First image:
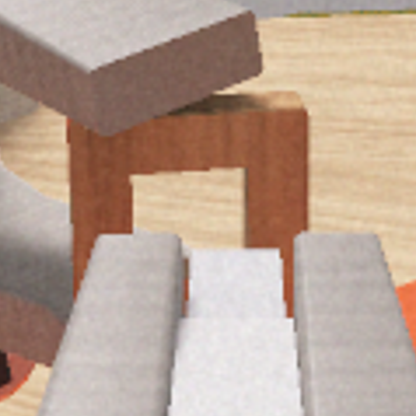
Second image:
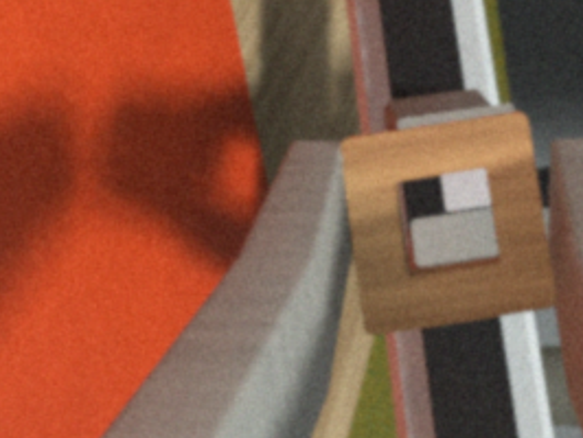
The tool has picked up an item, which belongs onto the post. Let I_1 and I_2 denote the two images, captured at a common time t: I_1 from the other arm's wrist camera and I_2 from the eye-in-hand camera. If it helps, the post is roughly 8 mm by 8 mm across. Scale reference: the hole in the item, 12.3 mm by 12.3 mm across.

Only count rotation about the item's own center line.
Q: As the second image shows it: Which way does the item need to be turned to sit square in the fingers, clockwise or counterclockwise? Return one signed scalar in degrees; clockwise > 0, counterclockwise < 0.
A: 8.2
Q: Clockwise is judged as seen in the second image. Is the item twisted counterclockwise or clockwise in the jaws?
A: Counterclockwise
